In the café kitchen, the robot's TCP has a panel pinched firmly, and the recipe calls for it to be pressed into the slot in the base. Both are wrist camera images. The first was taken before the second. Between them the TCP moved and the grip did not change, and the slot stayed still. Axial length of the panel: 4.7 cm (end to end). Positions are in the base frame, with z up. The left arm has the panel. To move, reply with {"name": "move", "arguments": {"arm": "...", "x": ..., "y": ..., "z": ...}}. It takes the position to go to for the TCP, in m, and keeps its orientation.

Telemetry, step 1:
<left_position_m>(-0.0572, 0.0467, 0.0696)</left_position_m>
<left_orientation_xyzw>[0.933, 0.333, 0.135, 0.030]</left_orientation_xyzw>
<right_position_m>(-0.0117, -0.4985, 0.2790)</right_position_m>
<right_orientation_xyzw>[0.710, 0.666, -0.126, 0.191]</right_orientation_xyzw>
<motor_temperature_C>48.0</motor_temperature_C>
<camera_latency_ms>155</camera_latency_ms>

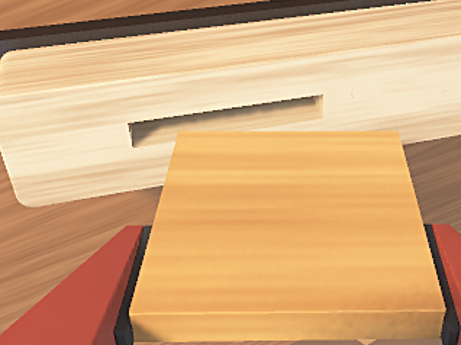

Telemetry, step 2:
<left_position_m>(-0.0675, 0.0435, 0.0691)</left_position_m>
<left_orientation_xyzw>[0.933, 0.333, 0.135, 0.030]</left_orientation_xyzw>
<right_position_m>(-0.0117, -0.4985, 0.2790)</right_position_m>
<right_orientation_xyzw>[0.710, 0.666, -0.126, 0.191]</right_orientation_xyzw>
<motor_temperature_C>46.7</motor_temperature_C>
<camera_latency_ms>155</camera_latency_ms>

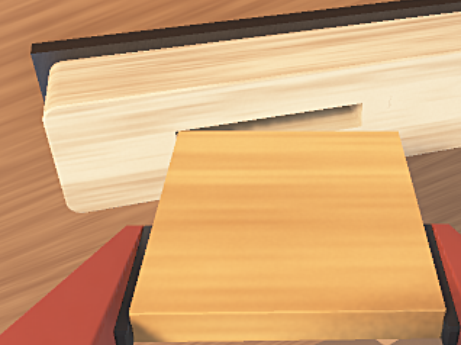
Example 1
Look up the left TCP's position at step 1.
(-0.0572, 0.0467, 0.0696)
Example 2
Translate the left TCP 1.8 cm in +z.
{"name": "move", "arguments": {"arm": "left", "x": -0.0675, "y": 0.0435, "z": 0.0871}}
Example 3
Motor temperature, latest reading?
46.7 C
